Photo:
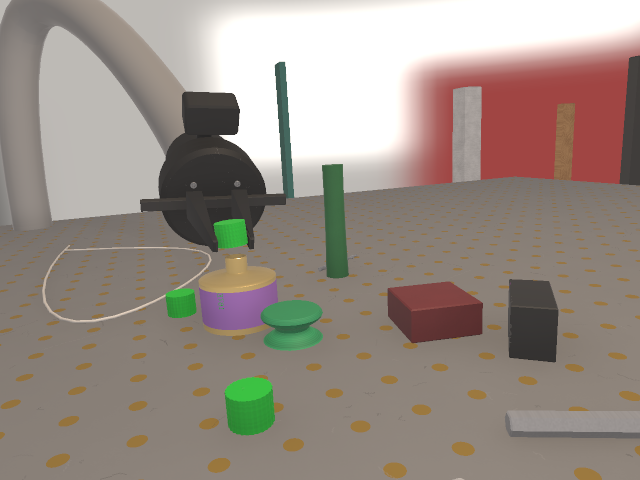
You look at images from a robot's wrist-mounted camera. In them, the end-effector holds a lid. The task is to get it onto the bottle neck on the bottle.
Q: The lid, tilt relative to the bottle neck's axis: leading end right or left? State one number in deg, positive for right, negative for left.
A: 3
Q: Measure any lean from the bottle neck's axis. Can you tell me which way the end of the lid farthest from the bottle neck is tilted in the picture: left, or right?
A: Left
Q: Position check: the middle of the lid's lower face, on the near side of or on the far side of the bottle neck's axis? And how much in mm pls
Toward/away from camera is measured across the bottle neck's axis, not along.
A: Can't tell exactly from this view: somewhere between 2.0 mm to the near side and 11.0 mm to the far side. A closer look or another angle would help.
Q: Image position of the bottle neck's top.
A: (235, 256)
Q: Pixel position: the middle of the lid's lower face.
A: (232, 244)
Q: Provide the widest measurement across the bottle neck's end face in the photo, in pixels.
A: 22 px
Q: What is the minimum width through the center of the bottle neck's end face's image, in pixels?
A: 5 px
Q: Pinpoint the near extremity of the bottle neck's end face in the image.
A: (235, 258)
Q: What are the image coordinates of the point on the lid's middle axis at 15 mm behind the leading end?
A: (229, 222)
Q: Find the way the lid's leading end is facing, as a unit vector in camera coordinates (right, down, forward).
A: [0.11, 0.97, 0.21]
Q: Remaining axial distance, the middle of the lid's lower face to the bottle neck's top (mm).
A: 7.8 mm
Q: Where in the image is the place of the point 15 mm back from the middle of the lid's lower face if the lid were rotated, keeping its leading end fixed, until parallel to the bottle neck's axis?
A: (230, 222)
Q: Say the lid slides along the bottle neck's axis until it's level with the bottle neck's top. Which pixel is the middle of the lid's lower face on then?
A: (233, 256)
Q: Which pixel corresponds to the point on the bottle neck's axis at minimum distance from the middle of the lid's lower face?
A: (234, 244)
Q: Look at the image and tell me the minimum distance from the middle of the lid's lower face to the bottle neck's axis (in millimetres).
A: 1.6 mm
